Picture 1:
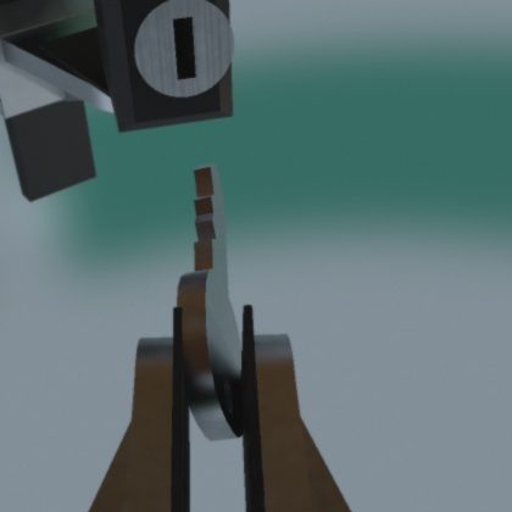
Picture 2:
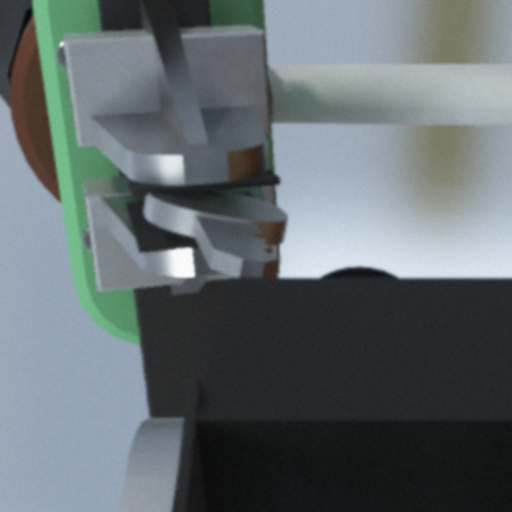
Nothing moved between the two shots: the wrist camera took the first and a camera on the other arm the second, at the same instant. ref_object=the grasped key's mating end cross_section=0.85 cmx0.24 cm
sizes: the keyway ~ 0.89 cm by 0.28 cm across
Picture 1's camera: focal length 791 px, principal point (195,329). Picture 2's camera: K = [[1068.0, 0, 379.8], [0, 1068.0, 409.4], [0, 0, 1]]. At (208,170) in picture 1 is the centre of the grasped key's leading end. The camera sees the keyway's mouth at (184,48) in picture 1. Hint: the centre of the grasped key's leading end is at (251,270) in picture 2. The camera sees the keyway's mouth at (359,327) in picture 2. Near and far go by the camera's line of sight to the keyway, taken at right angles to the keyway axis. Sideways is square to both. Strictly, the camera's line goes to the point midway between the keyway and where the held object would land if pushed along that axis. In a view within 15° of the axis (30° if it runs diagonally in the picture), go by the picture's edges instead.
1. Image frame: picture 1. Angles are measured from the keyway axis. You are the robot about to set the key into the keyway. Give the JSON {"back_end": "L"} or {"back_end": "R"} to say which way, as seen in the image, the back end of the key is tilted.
{"back_end": "L"}

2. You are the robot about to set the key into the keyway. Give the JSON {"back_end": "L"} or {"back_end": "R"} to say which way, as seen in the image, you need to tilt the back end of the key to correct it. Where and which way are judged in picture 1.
{"back_end": "R"}

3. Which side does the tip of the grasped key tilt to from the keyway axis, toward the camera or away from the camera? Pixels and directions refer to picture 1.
toward

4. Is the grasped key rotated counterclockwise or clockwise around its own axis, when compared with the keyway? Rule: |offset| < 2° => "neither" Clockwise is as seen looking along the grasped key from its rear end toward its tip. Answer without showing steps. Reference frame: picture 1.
counterclockwise

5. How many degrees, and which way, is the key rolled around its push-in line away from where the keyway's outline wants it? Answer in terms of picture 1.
14° counterclockwise.

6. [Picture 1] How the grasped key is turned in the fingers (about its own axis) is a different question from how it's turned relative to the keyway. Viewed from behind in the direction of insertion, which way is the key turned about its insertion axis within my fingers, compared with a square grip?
Anticlockwise

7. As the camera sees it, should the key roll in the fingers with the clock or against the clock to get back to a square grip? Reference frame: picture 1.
with the clock

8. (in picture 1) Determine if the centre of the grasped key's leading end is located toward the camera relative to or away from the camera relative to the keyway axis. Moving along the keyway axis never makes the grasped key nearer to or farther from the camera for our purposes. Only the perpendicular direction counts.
away

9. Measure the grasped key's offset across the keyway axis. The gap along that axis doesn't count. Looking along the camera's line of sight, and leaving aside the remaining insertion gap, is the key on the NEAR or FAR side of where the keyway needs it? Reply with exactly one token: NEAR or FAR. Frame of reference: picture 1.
FAR
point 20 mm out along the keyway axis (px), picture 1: (213,110)
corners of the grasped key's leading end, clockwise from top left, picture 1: (198,166), (214,163), (219,175), (203,178)
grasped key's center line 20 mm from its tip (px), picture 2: (226,230)
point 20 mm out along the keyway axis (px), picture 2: (362,245)
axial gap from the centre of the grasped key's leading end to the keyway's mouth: 0.0128 m
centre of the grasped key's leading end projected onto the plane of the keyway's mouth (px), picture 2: (239,325)
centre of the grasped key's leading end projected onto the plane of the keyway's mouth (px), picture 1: (192,129)

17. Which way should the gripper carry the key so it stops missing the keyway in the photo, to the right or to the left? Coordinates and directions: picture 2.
It should carry it to the right.

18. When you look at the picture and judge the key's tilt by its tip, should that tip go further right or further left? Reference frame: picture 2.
The tip should go further left.

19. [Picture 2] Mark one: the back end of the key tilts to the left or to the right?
left

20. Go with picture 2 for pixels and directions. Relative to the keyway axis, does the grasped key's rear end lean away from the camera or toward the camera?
away

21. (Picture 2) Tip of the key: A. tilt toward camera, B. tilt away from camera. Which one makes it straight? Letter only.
B
